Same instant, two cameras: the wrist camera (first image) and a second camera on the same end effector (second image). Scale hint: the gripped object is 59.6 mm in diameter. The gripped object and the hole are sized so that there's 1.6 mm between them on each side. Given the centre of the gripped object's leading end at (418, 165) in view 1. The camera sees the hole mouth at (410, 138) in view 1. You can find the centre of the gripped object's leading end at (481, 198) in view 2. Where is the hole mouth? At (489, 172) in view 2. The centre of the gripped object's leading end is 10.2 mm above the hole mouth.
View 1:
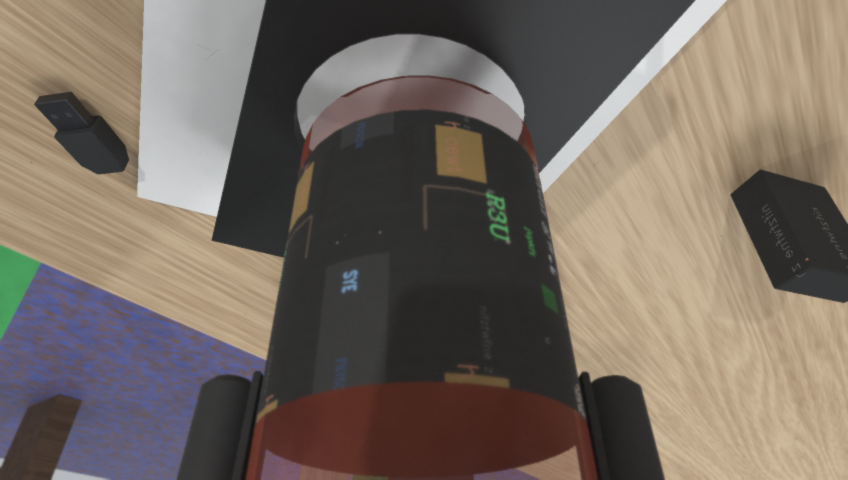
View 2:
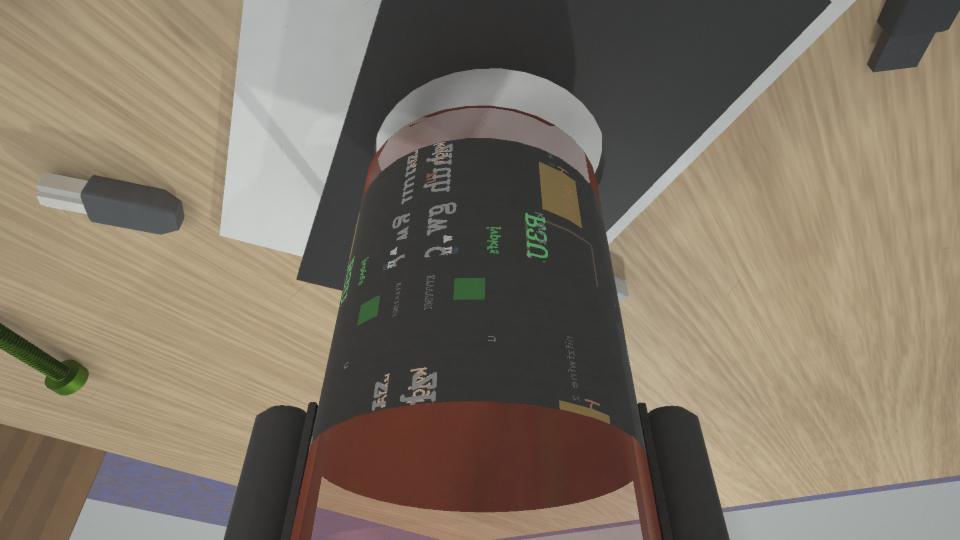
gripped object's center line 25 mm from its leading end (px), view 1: (419, 243)
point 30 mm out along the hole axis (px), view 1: (409, 224)
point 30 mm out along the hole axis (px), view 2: (490, 257)
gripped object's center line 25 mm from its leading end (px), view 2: (480, 273)
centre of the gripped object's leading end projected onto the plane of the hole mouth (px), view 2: (481, 171)
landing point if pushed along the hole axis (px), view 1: (418, 139)
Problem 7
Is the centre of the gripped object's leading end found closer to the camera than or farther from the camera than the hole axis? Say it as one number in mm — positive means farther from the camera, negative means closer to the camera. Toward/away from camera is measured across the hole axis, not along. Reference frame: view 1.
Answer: 0.1
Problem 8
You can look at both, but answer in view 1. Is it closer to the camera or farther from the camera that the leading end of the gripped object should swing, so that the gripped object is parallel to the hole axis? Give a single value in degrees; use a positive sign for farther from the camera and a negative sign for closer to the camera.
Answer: 0.7
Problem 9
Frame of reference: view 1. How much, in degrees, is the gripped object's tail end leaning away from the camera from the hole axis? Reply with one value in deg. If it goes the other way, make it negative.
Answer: 0.7
